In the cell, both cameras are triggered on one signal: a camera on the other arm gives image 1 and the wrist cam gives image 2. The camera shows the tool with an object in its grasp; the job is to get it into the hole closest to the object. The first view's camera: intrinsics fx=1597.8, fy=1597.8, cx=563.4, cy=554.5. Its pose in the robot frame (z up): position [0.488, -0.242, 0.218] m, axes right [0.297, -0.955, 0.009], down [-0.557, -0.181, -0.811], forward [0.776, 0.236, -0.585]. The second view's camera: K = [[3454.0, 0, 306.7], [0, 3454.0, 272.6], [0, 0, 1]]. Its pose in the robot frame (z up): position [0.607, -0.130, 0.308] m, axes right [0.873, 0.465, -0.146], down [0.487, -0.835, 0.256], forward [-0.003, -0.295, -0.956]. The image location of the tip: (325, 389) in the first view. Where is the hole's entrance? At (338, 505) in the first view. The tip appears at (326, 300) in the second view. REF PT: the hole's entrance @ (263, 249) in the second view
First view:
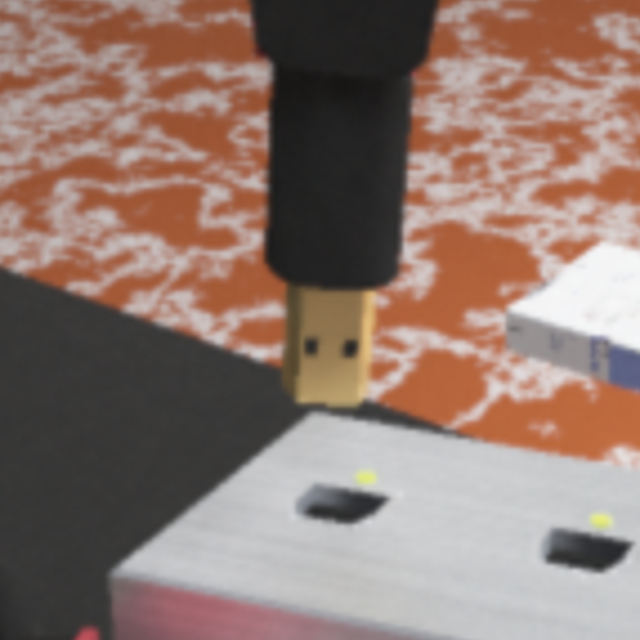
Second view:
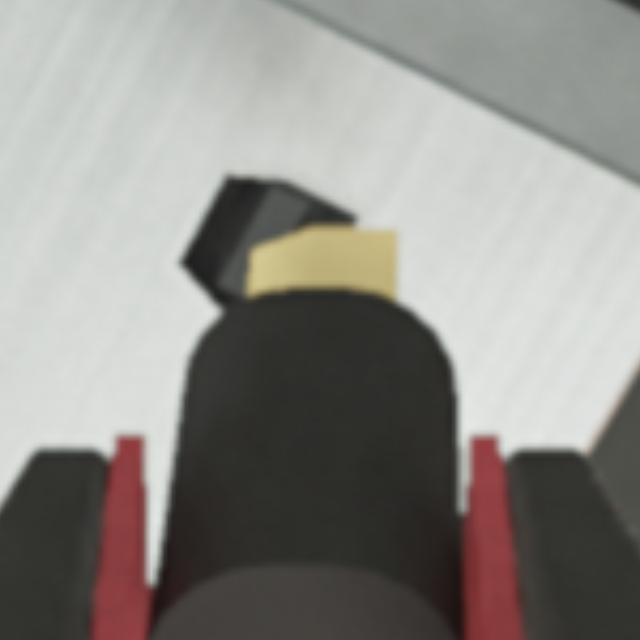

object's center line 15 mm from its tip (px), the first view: (333, 237)
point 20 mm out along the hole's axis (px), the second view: (257, 385)
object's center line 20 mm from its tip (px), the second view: (316, 475)
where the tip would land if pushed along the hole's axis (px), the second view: (325, 232)
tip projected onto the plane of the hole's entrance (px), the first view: (326, 491)
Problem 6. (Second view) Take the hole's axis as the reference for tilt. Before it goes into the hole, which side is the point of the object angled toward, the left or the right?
It's angled toward the right.
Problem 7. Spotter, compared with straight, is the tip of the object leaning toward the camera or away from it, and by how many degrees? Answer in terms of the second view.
Toward the camera, 3.3°
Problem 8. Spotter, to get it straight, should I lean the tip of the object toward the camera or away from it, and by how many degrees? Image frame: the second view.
Away from the camera, 3.3°
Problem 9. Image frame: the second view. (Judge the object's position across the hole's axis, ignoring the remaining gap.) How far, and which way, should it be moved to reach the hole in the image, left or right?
3.3 mm left
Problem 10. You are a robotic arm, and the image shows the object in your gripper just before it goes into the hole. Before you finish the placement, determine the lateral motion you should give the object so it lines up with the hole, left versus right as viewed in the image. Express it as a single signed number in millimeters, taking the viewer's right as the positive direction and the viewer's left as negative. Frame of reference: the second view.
-3.3 mm
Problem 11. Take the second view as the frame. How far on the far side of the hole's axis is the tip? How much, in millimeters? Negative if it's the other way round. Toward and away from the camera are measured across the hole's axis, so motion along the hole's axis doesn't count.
-1.0
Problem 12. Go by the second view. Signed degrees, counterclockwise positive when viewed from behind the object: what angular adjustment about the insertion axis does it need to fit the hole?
-27.7
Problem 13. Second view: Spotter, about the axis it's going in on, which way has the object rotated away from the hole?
Counterclockwise
